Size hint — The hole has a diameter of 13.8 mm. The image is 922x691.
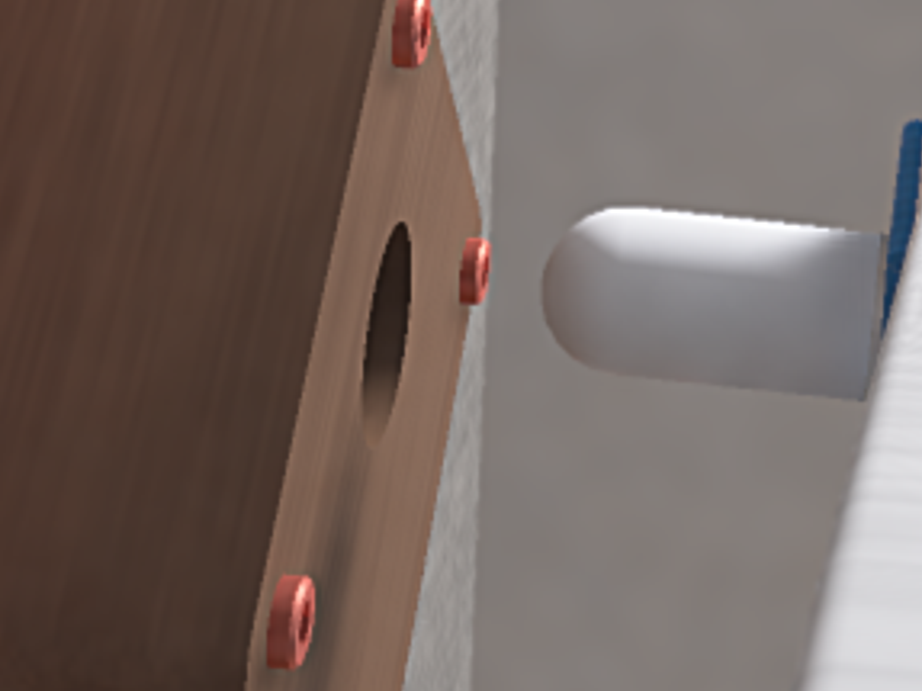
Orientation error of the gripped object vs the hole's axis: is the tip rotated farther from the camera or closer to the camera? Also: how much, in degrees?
0°
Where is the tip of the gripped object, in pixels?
(543, 282)
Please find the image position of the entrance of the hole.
(387, 334)
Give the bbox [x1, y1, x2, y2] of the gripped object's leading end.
[540, 266, 546, 299]
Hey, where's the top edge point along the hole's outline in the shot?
(402, 221)
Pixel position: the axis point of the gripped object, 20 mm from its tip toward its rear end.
(871, 317)
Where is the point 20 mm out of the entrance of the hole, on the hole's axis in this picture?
(712, 366)
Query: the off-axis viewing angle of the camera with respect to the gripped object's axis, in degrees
83°
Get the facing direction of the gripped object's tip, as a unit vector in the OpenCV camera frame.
[-0.99, -0.10, 0.01]
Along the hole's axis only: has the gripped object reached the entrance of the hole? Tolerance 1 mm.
no
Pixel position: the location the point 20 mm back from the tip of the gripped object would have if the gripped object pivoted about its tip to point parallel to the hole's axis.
(872, 315)
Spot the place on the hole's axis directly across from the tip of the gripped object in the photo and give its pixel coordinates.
(540, 349)
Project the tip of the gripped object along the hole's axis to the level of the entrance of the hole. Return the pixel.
(389, 267)
